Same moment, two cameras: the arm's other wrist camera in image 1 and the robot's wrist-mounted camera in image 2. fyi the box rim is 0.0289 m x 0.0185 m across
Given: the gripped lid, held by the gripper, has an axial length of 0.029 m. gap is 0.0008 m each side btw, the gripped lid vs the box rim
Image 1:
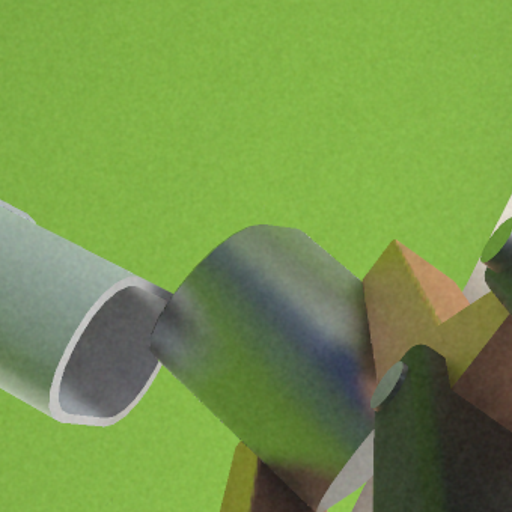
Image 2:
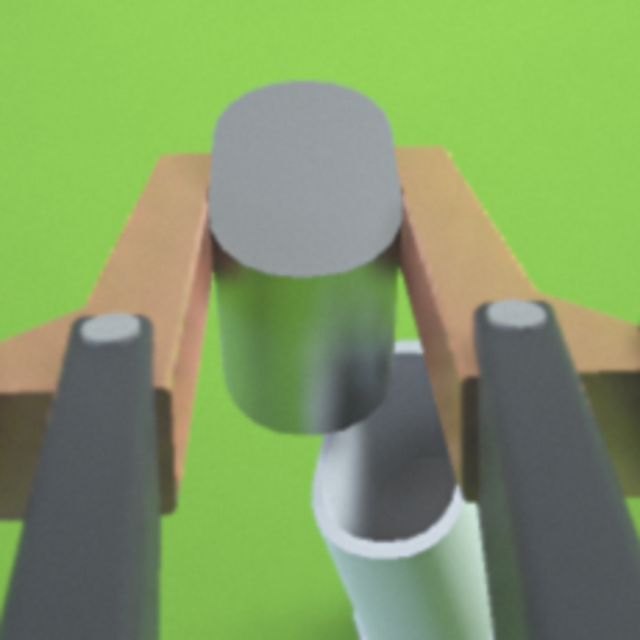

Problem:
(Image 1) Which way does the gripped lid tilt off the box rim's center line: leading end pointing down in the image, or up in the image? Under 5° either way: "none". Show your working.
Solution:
Leading end at [232, 289]
20 mm back along its center line: [340, 387]
If it were straight, that would be at [361, 354]
The difference has a component of 39.1 px down in the image
At about 7.79 px/mm, that's 39.1 / 7.79 = 5.0 mm
Its rear end leans asin(5.0 / 20) = 14° that way, so its leading end points up in the image
Final answer: Up
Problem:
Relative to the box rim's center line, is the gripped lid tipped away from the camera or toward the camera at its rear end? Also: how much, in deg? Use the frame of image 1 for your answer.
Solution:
0°
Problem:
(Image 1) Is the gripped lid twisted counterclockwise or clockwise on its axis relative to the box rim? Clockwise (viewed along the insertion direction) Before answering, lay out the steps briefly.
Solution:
Across its leading end, its midline runs from [185, 353] to [279, 225]
Matched to the box rim, that would run from [177, 352] to [285, 227]
So it's rolled about 14° counterclockwise
Final answer: Counterclockwise
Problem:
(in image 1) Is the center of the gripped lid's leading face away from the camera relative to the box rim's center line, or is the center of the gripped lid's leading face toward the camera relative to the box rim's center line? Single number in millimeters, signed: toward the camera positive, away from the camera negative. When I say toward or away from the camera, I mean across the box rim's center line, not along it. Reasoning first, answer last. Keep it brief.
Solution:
Image 1: leading end at [232, 289], box rim at [121, 354]
Image 2: leading end at [306, 324], box rim at [395, 439]
Let g be the gap along the axis, d the offset away from image 1's camera, and s the offset downward in image 1
s ≈ -13.6 mm
In image 1 it looks 8.7 mm out along the axis: 0.92 g + 0.38 d + 0.02 s = 8.7
In image 2 it looks 17.0 mm out along the axis: 0.6 g + 0.72 d - 0.35 s = 17.0
Solving: g = 4.2 mm, d = 13.5 mm
Final answer: -13.5
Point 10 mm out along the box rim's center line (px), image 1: [190, 391]
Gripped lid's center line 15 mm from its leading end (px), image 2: [305, 248]
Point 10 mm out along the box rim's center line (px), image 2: [376, 386]
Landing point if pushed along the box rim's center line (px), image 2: [314, 345]
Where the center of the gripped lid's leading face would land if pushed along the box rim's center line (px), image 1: [206, 277]
